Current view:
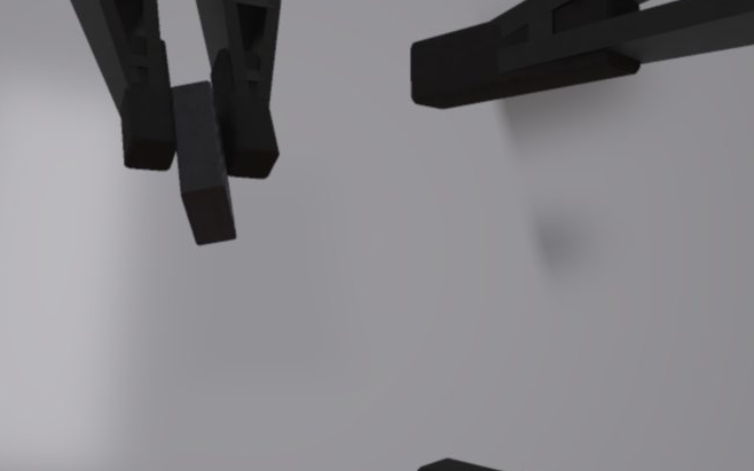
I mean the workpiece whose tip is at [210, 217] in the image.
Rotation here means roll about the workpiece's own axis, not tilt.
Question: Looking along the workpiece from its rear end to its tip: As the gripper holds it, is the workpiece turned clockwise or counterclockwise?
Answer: clockwise
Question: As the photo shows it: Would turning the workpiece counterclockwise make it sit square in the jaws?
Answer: no
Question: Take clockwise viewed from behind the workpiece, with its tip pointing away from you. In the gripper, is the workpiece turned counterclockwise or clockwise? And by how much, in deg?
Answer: clockwise, 24.3°
